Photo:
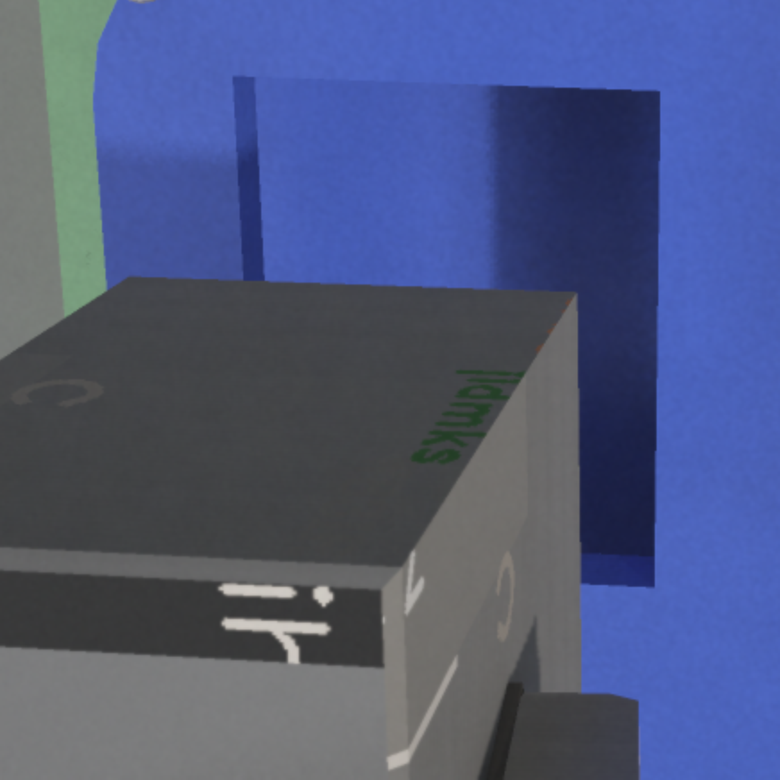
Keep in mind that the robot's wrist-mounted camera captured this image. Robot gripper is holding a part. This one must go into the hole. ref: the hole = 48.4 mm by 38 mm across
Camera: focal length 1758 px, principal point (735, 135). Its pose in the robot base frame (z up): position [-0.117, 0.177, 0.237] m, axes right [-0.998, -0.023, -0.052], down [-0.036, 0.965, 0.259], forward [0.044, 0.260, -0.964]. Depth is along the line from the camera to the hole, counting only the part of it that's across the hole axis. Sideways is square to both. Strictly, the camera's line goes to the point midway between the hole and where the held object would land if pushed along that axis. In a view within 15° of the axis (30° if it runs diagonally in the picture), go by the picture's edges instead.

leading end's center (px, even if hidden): (364, 560)
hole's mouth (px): (450, 340)
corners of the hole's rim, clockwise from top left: (232, 75), (660, 90), (654, 587), (258, 568)
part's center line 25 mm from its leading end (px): (241, 737)
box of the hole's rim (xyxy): [232, 75, 660, 587]
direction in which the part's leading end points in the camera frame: [0.10, -0.20, 0.97]
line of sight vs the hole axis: 25 degrees
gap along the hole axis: 31 mm
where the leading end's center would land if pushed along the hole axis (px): (451, 393)
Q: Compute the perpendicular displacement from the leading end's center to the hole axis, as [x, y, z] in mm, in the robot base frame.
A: [-0.1, -5.2, 0.0]
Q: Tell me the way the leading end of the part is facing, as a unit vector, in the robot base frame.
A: [-0.05, 0.06, -1.00]
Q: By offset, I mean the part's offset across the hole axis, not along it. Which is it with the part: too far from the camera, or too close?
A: Too far from the camera, 5 mm.
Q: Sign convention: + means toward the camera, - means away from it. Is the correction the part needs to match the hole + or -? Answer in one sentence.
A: The correction is +.
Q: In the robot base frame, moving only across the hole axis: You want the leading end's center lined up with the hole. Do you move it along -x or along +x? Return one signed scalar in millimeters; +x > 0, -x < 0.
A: 0
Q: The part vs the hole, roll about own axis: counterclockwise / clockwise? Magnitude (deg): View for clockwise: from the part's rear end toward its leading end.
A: counterclockwise, 1 degree
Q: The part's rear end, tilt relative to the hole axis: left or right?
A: left
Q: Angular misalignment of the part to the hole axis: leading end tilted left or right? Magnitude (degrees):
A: right, 4 degrees
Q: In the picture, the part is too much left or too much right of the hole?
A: Too much right
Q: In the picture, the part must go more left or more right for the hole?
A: More left
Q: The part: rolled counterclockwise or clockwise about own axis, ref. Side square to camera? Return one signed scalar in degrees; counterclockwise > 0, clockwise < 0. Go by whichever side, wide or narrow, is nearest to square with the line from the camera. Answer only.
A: 34
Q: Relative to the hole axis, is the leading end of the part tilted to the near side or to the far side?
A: far side
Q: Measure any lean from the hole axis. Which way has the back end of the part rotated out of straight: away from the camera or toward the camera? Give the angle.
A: Toward the camera, 2°
